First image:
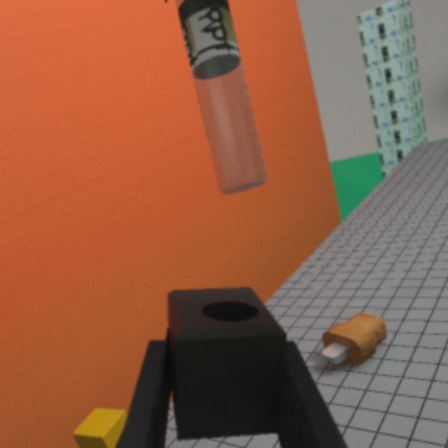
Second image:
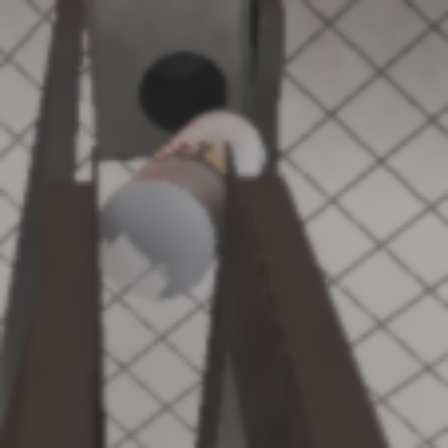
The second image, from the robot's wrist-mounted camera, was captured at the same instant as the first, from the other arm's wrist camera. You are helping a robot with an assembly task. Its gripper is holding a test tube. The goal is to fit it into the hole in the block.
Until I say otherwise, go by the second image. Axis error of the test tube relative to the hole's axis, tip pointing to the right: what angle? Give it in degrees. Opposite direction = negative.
9
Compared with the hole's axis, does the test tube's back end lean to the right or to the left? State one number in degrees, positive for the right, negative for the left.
-9
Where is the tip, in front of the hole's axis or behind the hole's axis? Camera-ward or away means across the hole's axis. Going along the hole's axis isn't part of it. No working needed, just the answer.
In front
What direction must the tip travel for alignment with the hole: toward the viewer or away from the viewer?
Away
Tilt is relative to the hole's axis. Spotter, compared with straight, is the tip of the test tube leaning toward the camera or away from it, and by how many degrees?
Away from the camera, 18°
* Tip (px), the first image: (243, 187)
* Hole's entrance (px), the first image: (230, 310)
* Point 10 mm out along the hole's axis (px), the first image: (230, 274)
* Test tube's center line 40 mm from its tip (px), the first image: (207, 26)
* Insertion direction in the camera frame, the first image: [0.01, 0.94, 0.34]
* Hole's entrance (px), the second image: (183, 93)
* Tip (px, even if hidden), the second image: (221, 153)
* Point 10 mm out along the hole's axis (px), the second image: (187, 116)
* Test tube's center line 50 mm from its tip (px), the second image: (168, 220)
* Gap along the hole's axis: 0.0316 m
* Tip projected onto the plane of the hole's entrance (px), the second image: (202, 75)
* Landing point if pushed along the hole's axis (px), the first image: (240, 306)
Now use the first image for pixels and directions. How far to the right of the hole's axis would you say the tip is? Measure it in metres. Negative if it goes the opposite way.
0.0027
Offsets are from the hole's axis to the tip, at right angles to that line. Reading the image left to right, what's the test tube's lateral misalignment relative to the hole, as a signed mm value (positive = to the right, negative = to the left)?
+2.7 mm
